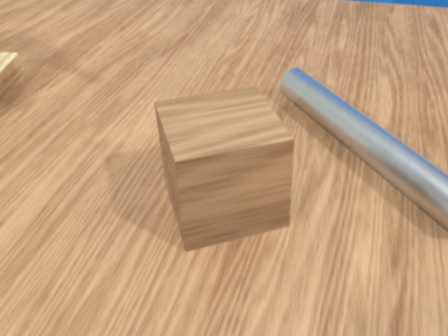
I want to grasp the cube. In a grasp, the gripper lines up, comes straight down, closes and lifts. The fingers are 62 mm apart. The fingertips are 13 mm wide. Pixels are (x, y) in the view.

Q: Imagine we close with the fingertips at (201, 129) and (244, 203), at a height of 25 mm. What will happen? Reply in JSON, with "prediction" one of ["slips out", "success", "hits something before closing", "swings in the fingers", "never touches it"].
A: {"prediction": "success"}
